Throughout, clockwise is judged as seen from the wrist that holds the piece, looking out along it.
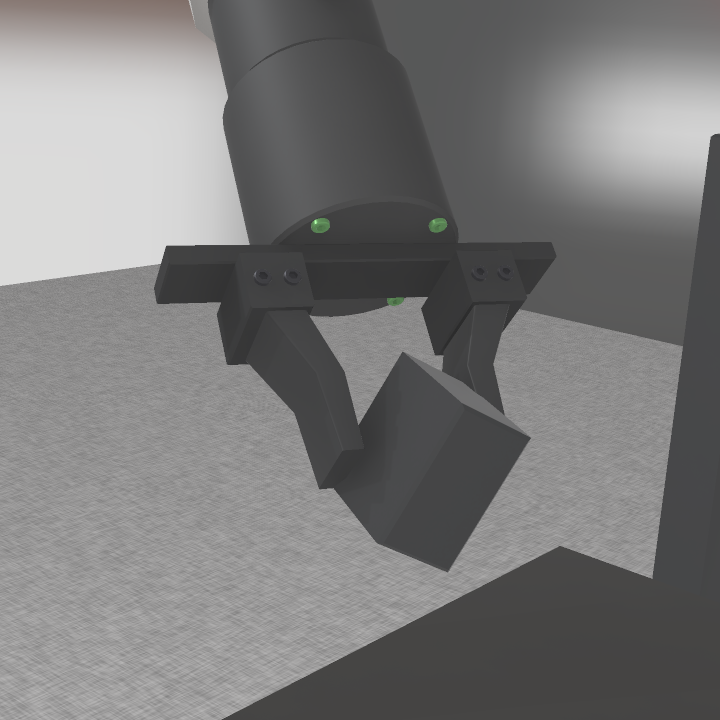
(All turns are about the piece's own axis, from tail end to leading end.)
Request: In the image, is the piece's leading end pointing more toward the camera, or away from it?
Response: toward
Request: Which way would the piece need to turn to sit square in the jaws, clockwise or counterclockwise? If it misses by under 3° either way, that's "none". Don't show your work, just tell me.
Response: clockwise
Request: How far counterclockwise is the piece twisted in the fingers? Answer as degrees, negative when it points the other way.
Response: 27
